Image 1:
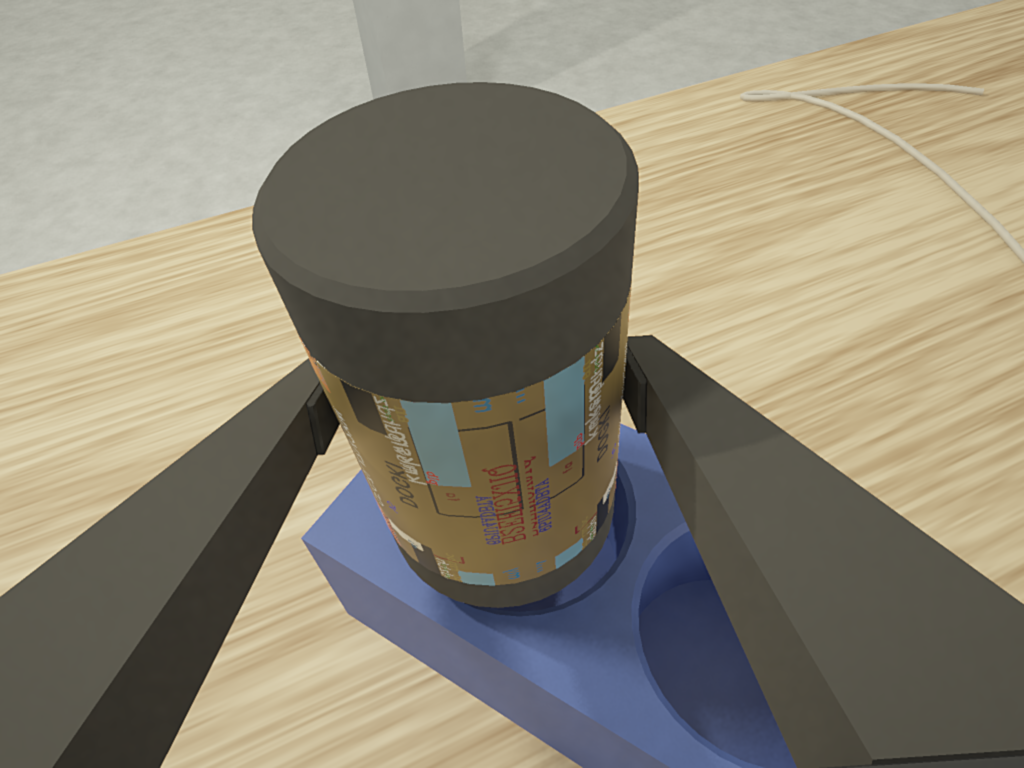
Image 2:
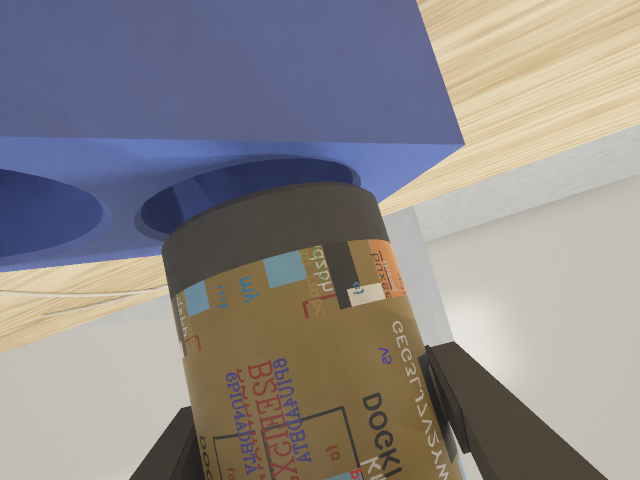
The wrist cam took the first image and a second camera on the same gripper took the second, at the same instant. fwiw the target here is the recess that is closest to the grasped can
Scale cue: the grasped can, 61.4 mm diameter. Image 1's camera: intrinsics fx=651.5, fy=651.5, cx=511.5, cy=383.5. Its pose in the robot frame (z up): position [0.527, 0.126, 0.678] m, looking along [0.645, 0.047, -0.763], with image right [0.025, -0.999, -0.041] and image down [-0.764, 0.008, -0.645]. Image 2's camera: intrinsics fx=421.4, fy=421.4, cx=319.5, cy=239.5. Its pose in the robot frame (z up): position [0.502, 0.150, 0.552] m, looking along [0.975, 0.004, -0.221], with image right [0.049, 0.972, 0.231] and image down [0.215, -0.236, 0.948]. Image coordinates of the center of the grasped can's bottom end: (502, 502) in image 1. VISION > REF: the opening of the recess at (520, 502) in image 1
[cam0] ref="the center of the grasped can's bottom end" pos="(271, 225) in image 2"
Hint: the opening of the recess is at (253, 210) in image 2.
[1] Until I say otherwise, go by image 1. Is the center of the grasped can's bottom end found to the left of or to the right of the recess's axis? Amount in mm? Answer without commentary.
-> 5.1 mm left

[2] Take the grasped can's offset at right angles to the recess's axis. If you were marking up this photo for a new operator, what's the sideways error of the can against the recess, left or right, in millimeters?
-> Left, 5.1 mm

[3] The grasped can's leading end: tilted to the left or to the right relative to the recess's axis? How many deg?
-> 2° right

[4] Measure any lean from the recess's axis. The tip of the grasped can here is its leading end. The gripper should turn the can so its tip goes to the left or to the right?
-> So the tip goes to the left.

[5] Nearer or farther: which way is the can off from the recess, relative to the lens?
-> Nearer

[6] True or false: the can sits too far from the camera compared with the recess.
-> False
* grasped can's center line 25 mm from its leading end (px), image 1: (493, 452)
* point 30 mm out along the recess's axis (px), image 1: (517, 443)
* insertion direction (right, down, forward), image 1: [0.04, 0.65, 0.76]
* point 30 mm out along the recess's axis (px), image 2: (274, 307)
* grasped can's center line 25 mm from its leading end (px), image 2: (293, 310)
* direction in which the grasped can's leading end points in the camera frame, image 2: [-0.27, -0.94, 0.22]
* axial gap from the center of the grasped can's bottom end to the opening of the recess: 7.3 mm
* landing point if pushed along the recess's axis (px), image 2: (266, 202)
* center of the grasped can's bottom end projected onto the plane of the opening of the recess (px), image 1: (503, 515)
